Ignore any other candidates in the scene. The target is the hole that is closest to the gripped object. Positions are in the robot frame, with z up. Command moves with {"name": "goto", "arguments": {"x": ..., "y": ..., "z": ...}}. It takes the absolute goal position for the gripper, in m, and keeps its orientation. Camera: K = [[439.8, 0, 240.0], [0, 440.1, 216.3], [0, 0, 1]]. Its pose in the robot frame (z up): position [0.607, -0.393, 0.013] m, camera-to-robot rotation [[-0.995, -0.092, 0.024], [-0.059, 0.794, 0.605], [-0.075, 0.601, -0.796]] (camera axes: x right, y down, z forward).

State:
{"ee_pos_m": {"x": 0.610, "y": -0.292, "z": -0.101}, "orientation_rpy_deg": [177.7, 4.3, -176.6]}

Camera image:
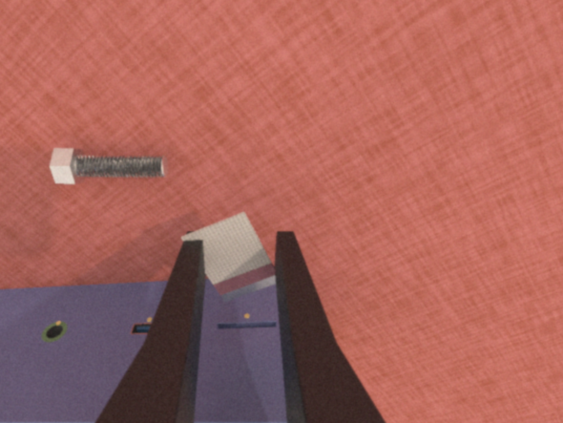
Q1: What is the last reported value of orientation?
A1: [177.7, 4.3, -176.6]
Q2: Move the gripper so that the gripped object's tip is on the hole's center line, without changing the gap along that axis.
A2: {"name": "goto", "arguments": {"x": 0.615, "y": -0.291, "z": -0.103}}
